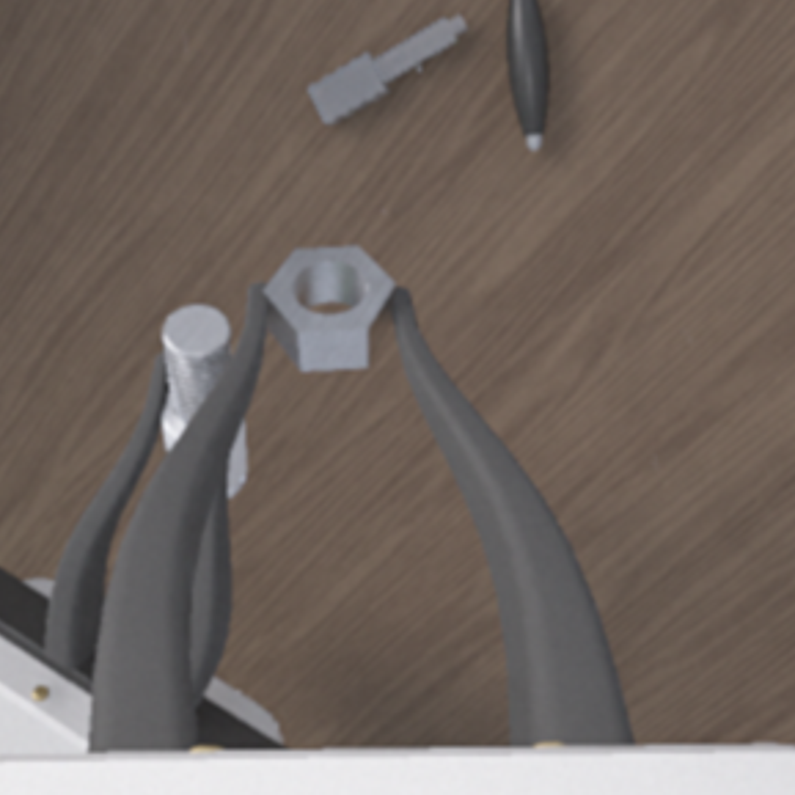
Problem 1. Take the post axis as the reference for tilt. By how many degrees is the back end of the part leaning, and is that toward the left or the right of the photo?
6°, toward the left.
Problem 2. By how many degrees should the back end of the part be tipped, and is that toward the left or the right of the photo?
6°, toward the right.
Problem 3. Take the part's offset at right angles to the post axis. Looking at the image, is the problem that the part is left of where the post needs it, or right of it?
It's right of it.
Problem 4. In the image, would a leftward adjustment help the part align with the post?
Yes
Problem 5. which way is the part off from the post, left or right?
right
